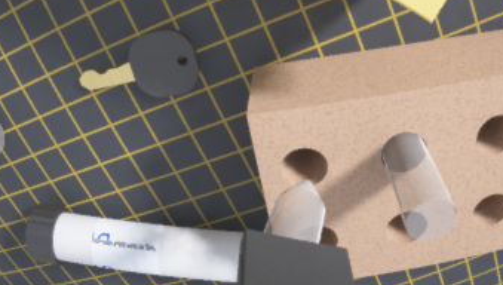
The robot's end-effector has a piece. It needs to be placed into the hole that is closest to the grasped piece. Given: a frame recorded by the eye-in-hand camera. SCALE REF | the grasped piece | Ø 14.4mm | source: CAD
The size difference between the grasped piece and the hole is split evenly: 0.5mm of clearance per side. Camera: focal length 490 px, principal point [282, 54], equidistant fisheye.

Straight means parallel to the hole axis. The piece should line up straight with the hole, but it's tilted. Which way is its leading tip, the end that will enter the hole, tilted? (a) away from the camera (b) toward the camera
a
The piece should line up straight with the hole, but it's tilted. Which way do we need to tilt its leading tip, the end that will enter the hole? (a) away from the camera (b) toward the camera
b
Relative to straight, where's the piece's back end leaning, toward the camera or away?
It's leaning toward the camera.
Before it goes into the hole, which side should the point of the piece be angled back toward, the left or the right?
It should be angled back toward the left.
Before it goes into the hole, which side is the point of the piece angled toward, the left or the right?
It's angled toward the right.
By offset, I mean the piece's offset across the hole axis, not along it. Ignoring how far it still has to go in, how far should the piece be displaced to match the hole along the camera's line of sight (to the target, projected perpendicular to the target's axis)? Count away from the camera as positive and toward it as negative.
+0.9 mm
